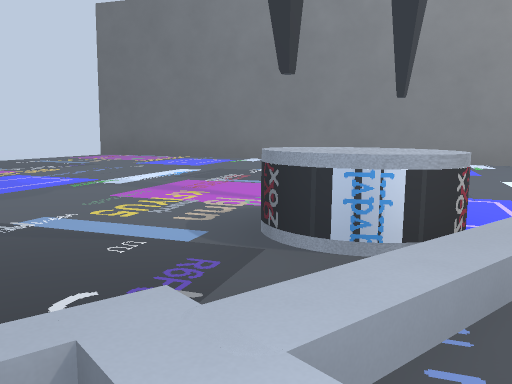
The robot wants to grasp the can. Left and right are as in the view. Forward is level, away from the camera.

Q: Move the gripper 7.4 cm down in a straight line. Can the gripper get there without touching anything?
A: No.
